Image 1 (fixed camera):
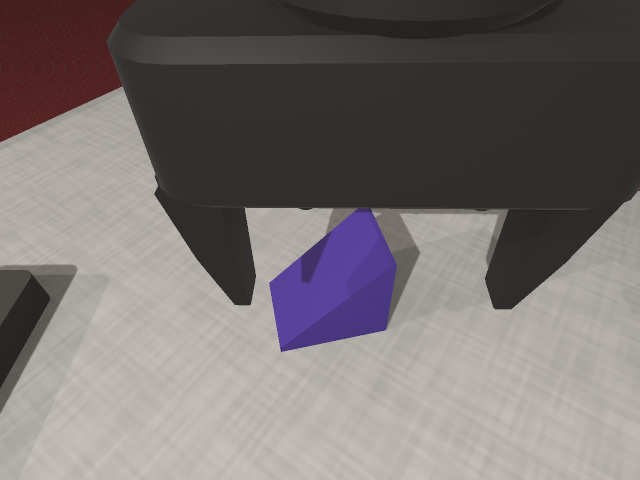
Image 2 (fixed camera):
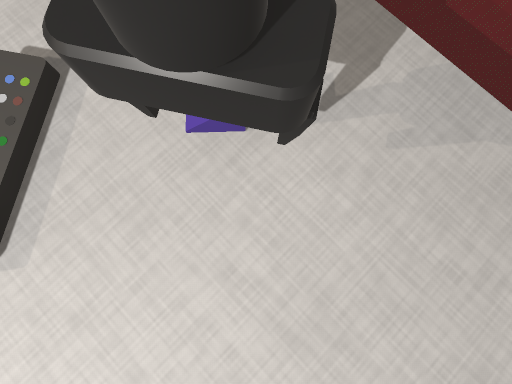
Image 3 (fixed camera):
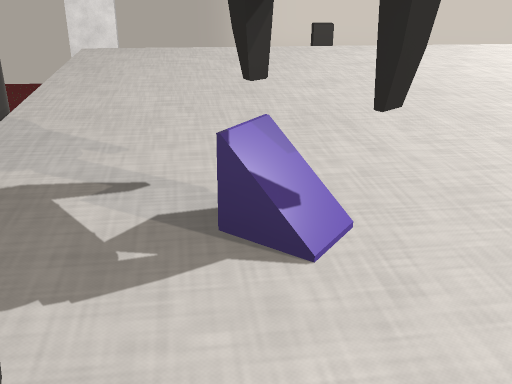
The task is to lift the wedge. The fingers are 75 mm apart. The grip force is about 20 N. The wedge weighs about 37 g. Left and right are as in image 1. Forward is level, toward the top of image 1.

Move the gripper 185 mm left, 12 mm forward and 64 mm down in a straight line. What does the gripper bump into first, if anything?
The remote
